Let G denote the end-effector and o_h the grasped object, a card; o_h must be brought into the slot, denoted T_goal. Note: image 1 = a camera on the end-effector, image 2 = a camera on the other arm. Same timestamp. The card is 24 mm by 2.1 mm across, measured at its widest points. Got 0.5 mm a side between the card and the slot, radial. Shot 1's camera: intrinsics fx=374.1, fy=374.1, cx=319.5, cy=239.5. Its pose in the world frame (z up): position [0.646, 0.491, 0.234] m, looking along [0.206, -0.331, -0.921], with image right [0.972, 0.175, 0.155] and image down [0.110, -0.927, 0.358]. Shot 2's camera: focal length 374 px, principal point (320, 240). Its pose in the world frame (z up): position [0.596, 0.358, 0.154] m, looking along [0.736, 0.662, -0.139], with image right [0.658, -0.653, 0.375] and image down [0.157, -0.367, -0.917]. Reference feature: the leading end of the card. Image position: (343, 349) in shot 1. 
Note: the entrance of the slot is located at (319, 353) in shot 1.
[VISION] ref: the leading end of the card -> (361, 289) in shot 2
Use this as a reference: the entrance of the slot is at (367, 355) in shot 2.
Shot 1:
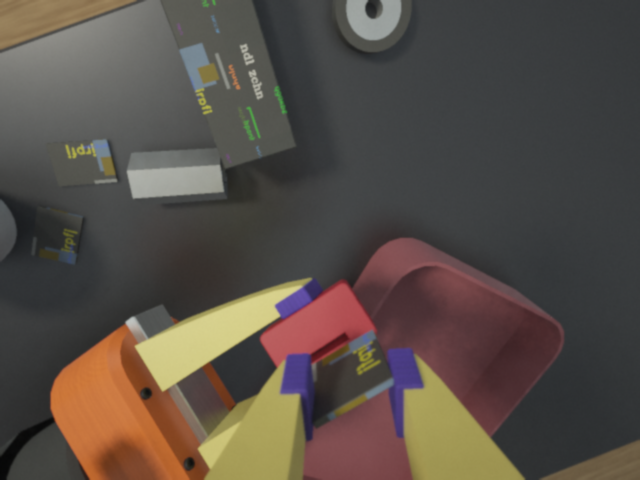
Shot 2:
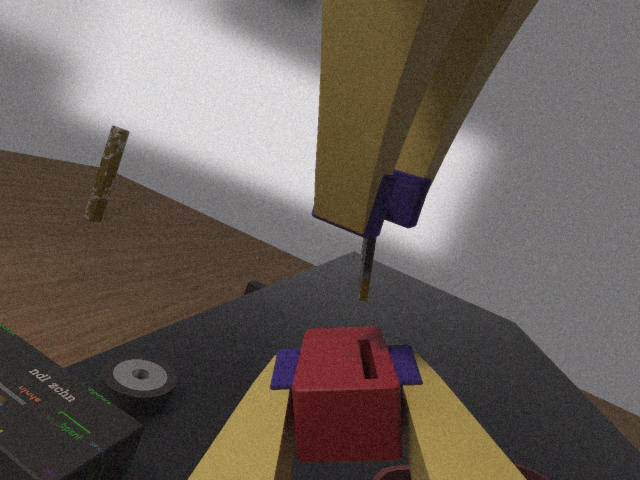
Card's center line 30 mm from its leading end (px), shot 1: (353, 399)
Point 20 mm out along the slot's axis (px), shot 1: (316, 370)
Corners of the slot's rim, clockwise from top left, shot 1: (290, 367), (345, 332), (349, 339), (294, 374)
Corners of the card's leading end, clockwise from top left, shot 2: (357, 279), (363, 280), (367, 301), (358, 300)
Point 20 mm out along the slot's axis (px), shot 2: (363, 280)
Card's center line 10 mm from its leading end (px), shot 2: (366, 254)
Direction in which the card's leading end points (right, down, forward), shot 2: [-0.12, 0.98, 0.12]
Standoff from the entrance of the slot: 15.1 mm
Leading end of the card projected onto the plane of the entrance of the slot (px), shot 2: (364, 340)
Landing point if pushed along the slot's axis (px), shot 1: (343, 338)
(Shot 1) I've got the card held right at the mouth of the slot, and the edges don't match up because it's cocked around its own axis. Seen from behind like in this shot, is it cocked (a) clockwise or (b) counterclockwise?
a
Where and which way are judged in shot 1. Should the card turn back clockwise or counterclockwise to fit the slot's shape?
counterclockwise
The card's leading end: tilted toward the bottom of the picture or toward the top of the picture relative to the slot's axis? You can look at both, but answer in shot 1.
Up
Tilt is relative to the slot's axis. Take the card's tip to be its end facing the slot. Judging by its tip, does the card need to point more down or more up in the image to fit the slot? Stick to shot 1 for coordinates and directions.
down
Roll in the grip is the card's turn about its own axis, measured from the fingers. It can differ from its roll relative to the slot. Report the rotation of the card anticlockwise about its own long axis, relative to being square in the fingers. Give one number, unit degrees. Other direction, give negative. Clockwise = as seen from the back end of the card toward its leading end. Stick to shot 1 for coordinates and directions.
27.0
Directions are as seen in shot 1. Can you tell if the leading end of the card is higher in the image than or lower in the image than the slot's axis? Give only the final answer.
Higher
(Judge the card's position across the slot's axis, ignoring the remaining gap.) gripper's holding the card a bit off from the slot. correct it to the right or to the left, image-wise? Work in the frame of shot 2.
to the right
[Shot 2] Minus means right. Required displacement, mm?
-0.6 mm
